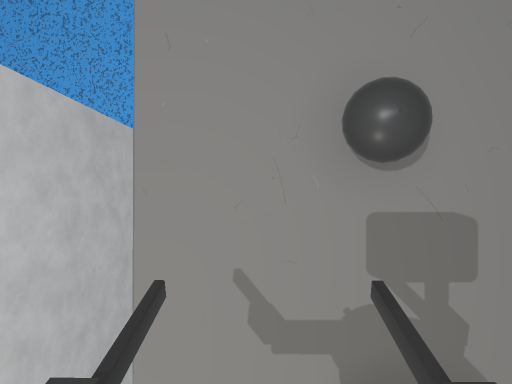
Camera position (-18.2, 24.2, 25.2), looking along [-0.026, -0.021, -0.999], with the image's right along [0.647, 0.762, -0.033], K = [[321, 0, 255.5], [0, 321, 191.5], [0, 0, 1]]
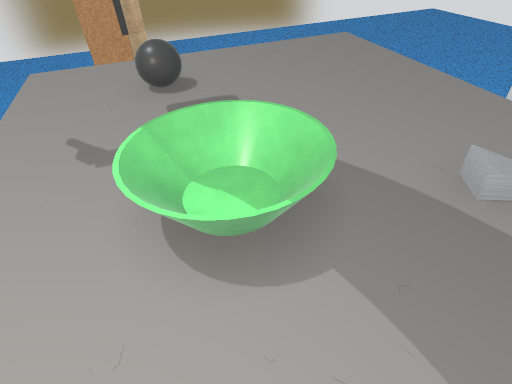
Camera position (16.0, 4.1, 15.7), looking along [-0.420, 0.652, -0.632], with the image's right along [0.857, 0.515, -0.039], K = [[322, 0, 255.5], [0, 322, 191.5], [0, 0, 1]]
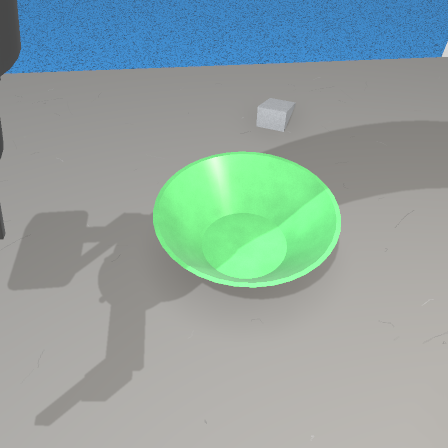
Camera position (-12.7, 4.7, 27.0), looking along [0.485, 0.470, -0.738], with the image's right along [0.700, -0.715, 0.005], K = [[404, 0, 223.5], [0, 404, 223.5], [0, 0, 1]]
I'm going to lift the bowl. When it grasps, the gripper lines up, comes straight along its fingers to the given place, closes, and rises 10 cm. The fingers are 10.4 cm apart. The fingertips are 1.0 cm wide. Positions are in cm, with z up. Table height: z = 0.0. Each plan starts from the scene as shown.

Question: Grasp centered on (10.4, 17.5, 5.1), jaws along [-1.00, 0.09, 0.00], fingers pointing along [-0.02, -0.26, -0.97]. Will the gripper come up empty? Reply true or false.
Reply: true

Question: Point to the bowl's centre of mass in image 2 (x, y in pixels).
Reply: (229, 176)

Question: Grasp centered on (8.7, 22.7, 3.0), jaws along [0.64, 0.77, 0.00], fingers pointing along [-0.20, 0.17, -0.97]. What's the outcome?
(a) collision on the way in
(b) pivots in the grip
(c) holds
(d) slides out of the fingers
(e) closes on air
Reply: b
